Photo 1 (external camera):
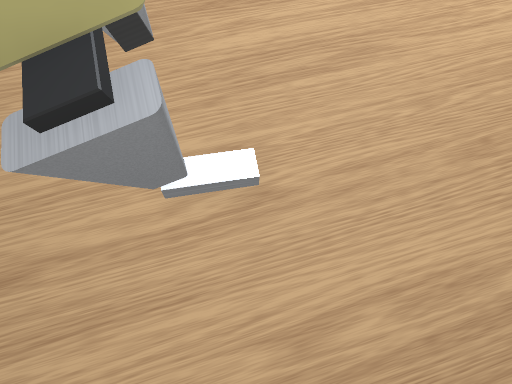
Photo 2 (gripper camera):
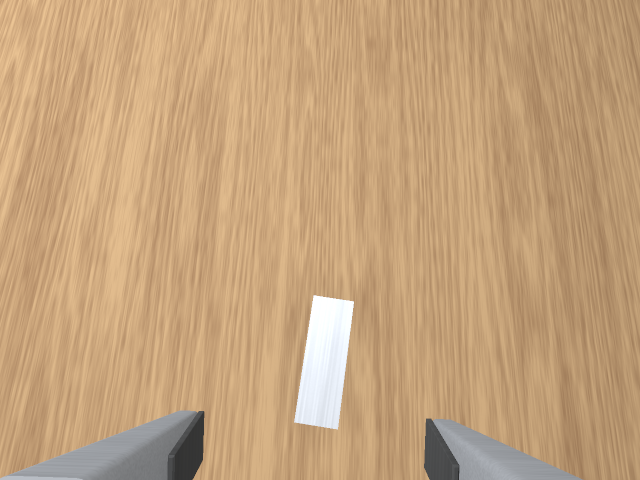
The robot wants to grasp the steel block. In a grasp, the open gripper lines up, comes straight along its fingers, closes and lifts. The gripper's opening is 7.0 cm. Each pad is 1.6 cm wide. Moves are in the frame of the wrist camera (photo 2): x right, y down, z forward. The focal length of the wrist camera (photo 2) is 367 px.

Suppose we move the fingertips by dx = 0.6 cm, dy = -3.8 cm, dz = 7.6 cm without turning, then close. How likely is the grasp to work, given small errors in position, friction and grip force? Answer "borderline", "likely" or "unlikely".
unlikely
